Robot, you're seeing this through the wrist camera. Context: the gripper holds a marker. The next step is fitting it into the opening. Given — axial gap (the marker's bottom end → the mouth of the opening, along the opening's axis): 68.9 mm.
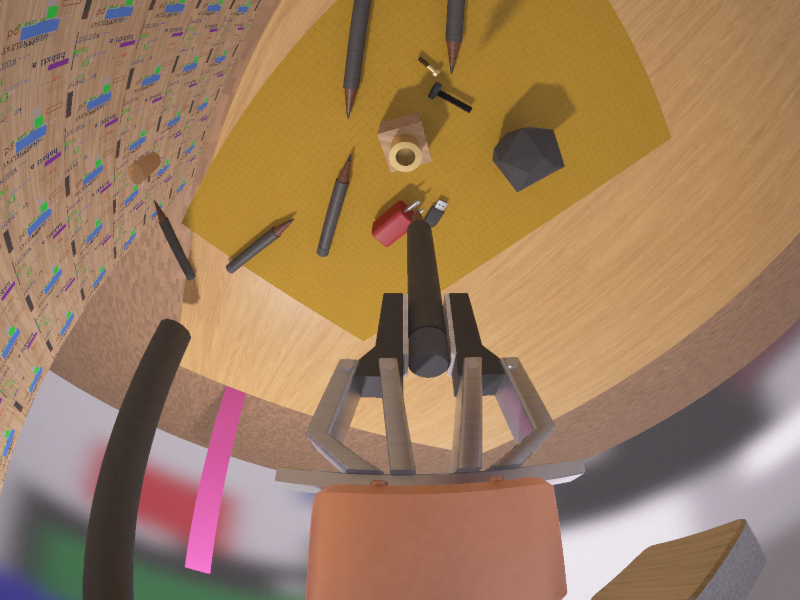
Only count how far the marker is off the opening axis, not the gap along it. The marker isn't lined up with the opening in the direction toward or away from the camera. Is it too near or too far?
Too far
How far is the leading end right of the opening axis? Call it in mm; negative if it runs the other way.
7.8
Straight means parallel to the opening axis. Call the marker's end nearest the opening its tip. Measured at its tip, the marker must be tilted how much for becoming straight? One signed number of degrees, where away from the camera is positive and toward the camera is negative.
-6°
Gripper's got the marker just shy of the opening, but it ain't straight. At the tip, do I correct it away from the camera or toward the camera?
Toward
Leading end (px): [417, 210]
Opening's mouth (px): [405, 157]
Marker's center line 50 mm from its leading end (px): [420, 242]
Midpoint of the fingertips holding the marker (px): [425, 306]
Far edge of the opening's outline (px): [405, 166]
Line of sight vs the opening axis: 20°
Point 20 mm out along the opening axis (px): [405, 165]
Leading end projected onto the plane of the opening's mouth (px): [414, 174]
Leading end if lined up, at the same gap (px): [405, 189]
